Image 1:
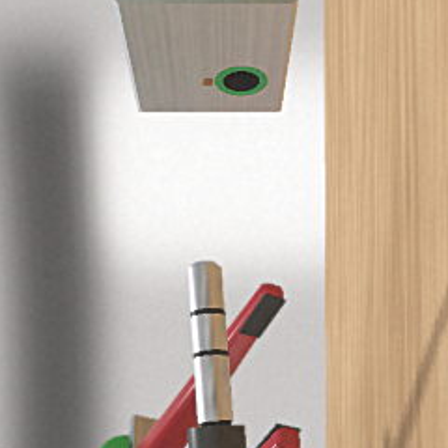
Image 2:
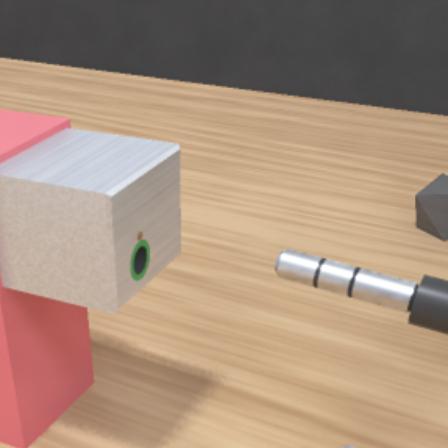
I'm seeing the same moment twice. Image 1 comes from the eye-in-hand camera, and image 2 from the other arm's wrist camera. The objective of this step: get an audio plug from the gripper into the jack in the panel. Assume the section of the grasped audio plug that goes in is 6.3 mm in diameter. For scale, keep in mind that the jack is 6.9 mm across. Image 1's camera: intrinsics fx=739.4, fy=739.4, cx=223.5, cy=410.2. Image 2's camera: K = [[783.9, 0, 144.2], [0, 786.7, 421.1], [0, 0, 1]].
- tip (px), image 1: (204, 264)
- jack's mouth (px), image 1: (241, 81)
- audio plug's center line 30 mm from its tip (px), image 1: (216, 427)
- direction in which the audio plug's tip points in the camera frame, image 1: [-0.07, -0.99, 0.11]
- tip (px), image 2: (278, 261)
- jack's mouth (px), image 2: (140, 260)
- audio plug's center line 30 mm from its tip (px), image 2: (416, 299)
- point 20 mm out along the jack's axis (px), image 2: (215, 276)
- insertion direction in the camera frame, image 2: [-0.88, -0.27, 0.40]
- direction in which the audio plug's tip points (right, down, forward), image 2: [-0.88, -0.33, 0.35]
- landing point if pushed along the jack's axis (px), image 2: (138, 234)
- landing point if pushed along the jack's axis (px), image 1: (204, 82)
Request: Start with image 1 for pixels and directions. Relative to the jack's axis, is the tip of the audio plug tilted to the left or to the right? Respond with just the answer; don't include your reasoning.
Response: left
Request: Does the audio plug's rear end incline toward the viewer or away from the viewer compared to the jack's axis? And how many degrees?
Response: 0°
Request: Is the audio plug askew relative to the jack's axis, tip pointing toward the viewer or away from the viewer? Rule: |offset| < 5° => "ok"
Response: ok
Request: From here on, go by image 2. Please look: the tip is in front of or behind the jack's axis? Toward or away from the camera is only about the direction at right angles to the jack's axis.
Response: in front
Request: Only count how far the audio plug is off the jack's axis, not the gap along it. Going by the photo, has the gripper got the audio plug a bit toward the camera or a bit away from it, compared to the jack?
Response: A bit toward the camera, 3.7 mm.
